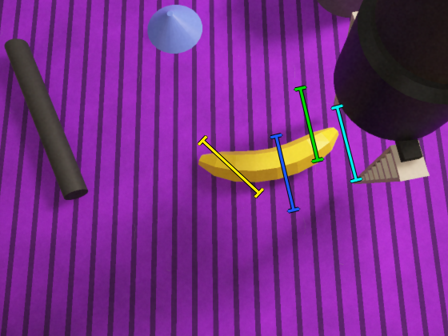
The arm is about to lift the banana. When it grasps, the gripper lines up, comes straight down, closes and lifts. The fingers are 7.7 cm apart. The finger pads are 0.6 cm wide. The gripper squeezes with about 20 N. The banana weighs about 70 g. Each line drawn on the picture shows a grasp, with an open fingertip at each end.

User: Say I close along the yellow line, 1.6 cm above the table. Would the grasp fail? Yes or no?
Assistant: Yes
